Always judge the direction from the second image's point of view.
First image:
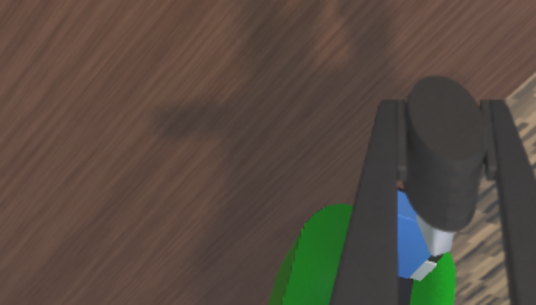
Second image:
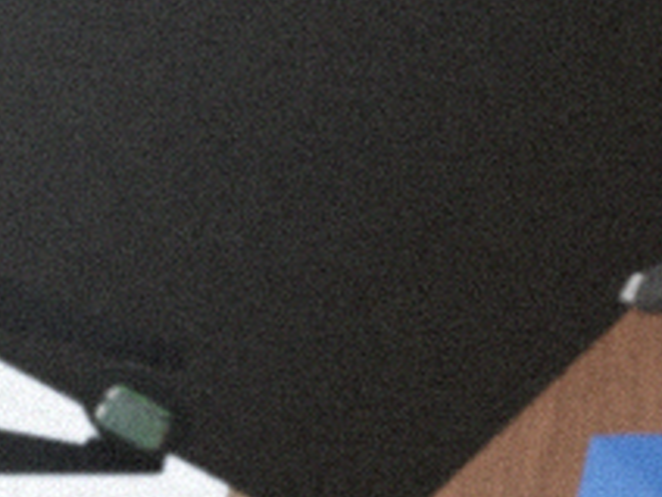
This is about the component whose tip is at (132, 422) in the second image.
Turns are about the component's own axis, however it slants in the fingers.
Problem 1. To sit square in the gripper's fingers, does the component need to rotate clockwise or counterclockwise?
counterclockwise

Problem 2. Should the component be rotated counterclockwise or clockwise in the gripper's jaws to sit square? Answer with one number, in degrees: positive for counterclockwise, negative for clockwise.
19

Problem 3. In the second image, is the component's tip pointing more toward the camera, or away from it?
toward
